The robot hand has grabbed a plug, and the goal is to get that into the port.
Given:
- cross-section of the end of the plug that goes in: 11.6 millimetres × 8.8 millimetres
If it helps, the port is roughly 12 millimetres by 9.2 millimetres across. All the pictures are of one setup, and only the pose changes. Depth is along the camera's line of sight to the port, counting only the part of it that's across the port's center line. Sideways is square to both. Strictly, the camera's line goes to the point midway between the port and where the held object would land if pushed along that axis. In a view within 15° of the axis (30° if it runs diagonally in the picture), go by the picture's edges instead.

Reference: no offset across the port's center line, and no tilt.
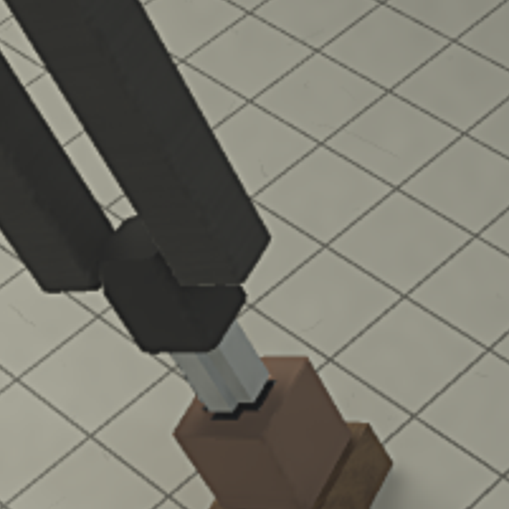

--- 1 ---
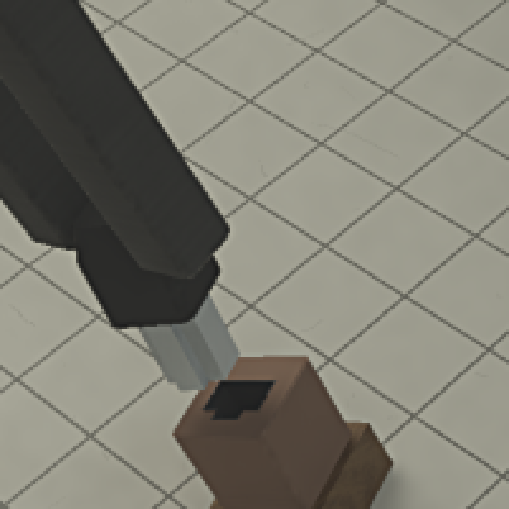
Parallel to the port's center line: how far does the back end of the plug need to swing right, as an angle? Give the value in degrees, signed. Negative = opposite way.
-4
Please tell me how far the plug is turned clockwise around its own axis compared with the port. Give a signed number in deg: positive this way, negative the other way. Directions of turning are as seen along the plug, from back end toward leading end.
-7
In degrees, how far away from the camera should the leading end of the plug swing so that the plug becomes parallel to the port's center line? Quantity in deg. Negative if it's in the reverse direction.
1
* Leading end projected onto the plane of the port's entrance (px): (225, 401)
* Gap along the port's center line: 7.6 mm

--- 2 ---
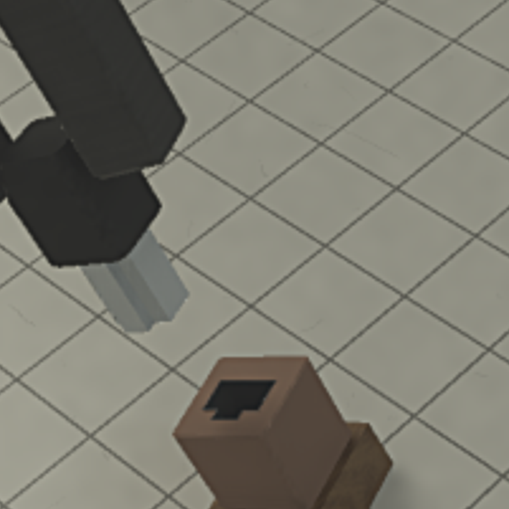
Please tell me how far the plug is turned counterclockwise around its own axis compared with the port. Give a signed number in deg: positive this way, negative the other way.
1
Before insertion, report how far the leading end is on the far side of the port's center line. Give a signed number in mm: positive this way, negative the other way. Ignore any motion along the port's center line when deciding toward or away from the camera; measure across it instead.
-1.3
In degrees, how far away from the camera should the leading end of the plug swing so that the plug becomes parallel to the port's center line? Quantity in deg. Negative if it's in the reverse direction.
2
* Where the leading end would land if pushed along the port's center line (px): (220, 412)
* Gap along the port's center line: 23.6 mm

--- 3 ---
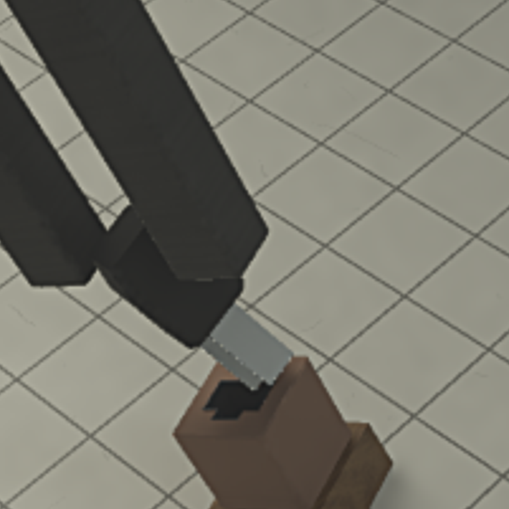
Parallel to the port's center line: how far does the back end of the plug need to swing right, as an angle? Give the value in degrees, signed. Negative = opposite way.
17
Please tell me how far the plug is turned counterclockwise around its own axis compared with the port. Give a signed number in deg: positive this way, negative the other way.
-30
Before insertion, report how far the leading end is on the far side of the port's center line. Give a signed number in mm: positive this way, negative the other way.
-4.0
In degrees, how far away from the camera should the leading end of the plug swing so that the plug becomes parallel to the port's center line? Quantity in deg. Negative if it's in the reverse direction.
7
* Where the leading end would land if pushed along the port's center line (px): (283, 383)
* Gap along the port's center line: 5.1 mm

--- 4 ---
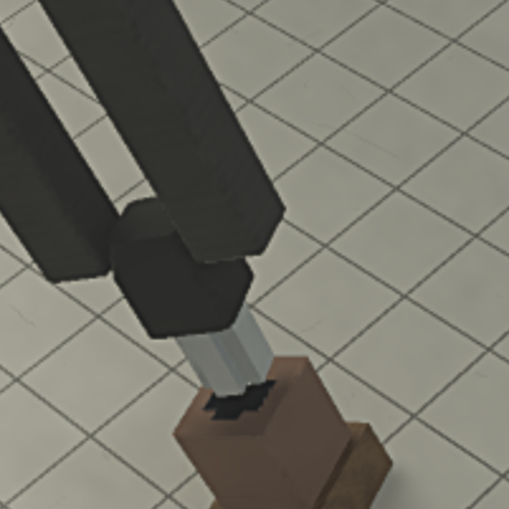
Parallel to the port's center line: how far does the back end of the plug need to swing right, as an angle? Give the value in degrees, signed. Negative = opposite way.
-2
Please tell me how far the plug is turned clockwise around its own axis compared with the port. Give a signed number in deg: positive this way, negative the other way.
-10
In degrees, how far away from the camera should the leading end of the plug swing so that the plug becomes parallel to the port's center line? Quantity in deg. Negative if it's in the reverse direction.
-2
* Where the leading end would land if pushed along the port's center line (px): (250, 390)
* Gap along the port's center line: 4.0 mm

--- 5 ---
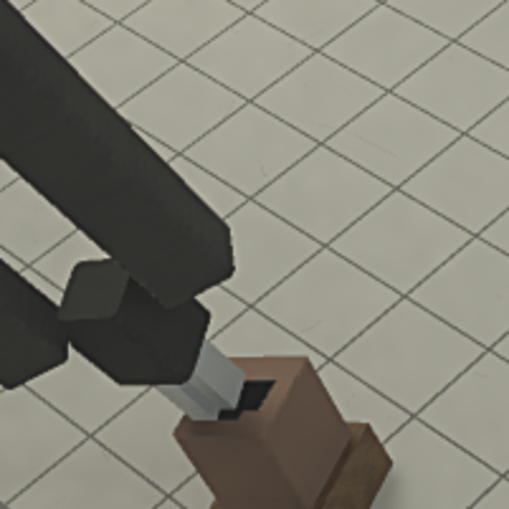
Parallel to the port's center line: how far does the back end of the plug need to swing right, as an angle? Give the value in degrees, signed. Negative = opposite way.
12
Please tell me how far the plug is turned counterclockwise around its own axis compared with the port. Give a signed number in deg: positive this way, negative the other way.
1
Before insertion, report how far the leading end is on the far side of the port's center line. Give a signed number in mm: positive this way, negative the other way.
2.3
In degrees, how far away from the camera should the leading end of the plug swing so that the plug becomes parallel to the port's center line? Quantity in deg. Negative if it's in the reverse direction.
-11
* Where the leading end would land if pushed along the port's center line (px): (219, 399)
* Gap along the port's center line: 1.6 mm

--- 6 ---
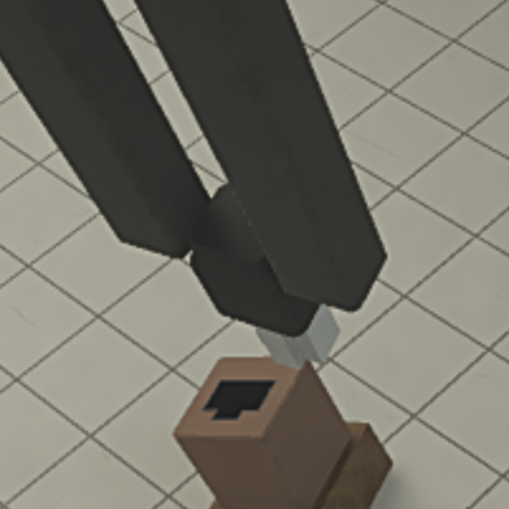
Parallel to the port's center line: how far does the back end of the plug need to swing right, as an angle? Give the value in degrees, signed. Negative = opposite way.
0
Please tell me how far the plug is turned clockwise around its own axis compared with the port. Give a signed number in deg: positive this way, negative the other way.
8
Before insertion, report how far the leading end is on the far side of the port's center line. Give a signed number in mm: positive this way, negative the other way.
-6.2
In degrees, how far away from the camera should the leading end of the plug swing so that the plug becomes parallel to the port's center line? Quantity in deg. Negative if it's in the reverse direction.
-22
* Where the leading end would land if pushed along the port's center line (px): (320, 370)
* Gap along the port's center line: 7.1 mm

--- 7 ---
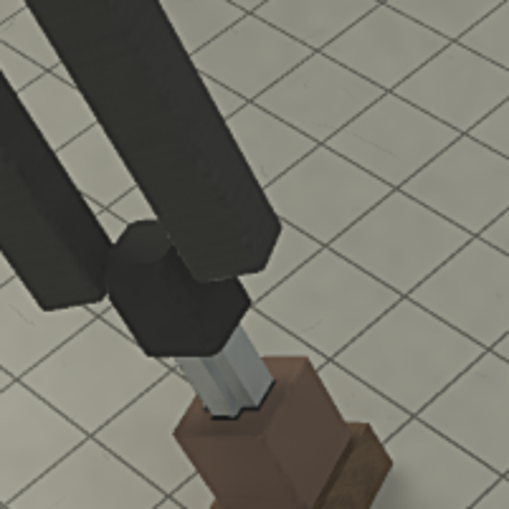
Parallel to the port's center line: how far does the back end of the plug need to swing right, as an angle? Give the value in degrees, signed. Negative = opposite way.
0
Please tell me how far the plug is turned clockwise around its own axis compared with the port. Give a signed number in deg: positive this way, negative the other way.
0
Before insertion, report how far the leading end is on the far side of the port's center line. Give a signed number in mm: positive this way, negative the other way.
0.1
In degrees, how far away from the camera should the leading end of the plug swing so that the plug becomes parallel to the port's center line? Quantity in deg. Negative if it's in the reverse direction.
0
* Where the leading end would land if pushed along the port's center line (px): (239, 394)
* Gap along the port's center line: 0.2 mm
